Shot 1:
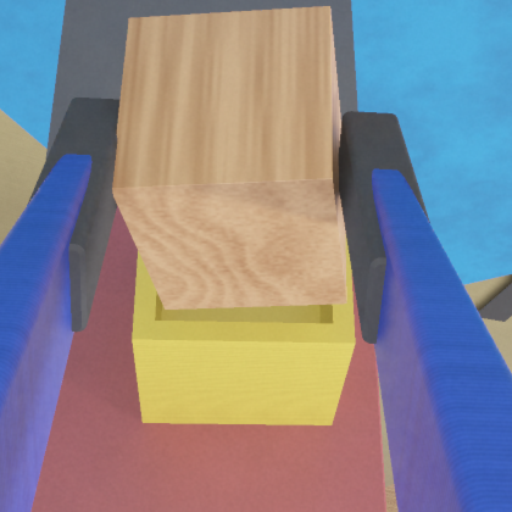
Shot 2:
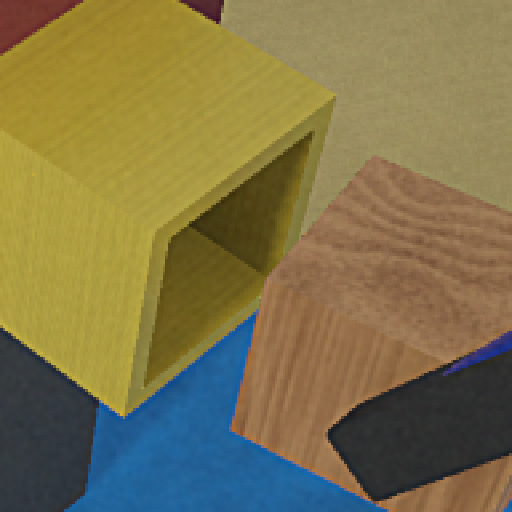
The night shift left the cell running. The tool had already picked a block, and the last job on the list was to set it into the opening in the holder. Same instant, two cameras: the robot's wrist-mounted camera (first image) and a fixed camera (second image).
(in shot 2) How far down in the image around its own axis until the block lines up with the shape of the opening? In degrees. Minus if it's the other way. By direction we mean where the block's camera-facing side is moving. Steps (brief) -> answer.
Across its leading end, its midline runs from (281, 368) to (320, 214)
Matched to the opening, that would run from (282, 366) to (319, 216)
So it's rolled about 1° up in the image
Answer: +1
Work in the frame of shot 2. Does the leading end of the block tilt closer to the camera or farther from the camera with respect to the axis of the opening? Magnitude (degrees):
5 deg closer
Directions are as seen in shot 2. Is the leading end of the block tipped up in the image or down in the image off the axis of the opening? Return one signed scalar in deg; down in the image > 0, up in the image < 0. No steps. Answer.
+8
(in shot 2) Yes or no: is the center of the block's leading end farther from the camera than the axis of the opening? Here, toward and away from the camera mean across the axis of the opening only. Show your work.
Shot 2: leading end at (299, 295), opening at (226, 262)
Shot 1: leading end at (257, 227), opening at (245, 245)
Let g be the gap along the axis, d the offset away from shot 2's camera, and s the offset downward in shot 2
s ≈ -1.7 mm
In shot 2 it looks 10.2 mm out along the axis: 0.93 g + 0.37 d = 10.2
In shot 1 it looks 1.7 mm across the axis (right is positive): -0.7 d + 0.72 s = 1.7
Solving: g = 12.6 mm, d = -4.2 mm
Answer: no
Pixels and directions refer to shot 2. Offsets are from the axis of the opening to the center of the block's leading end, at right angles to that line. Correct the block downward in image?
Yes
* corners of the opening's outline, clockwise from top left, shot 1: (163, 172), (327, 176), (333, 323), (154, 320)
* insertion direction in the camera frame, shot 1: [-0.06, 0.52, 0.85]
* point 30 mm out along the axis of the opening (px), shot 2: (409, 384)
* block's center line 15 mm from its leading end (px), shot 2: (406, 345)
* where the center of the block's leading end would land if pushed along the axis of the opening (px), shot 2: (223, 245)
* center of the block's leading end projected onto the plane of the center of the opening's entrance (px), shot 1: (254, 267)
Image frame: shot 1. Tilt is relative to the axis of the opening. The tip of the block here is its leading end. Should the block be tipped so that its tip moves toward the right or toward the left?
Its tip should move toward the left.
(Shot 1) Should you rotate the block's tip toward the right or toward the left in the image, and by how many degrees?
Toward the left, 10°
